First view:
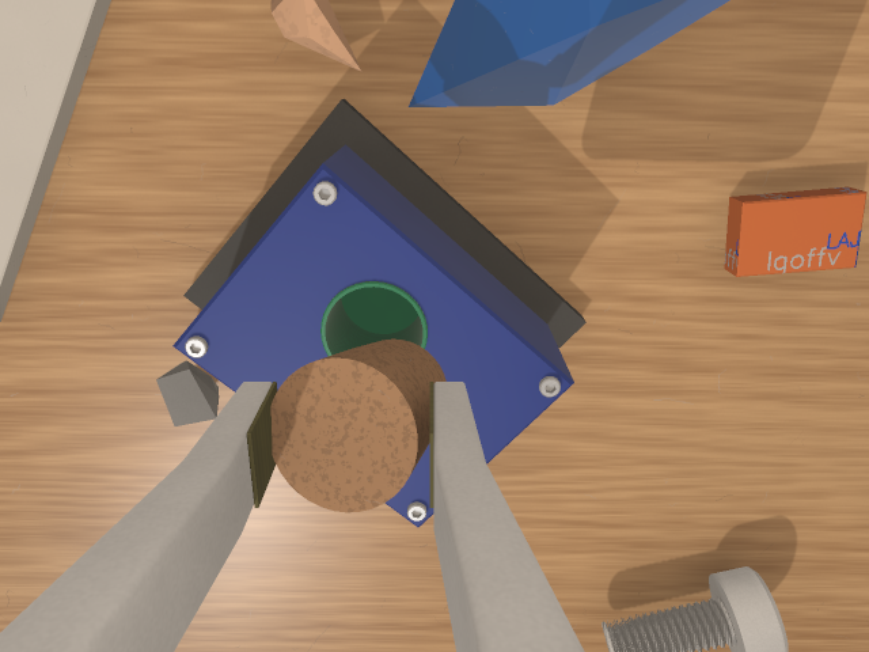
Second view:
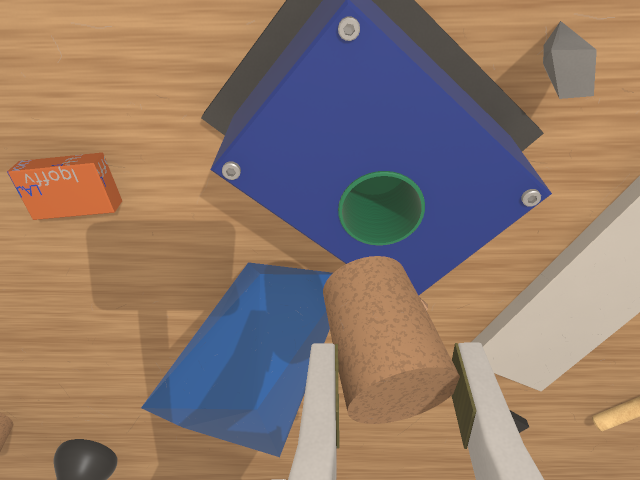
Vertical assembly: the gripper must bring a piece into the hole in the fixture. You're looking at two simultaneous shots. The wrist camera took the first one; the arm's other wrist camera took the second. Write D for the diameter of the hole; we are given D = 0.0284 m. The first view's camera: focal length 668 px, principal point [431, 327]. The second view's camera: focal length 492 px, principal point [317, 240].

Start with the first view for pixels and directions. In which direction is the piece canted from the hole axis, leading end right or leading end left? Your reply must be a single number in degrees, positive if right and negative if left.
+15
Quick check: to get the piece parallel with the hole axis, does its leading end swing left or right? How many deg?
left, 15 deg
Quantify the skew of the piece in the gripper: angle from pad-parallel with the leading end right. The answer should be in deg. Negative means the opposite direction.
+13
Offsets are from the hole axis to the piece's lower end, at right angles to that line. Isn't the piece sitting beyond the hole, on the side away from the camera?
No
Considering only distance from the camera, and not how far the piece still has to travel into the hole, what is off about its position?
It is too close to the camera
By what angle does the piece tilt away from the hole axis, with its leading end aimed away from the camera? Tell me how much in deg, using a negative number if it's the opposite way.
+10
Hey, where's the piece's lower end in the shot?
[396, 391]
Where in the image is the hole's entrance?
[374, 333]
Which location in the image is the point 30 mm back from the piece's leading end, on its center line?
[351, 427]
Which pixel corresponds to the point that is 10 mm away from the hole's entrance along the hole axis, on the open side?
[371, 347]
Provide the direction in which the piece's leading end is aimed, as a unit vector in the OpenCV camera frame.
[0.23, -0.13, 0.96]
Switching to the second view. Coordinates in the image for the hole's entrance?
[381, 211]
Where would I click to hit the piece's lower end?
[364, 284]
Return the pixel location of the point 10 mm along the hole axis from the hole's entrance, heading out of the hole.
[384, 226]
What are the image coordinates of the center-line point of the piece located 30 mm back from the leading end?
[396, 376]
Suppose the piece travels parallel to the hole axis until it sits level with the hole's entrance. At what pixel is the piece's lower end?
[358, 213]
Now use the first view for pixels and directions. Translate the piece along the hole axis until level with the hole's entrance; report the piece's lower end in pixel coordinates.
[402, 331]
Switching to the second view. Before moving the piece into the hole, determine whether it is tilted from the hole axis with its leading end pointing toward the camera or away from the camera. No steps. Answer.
toward
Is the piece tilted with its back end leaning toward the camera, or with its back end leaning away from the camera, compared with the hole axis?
away
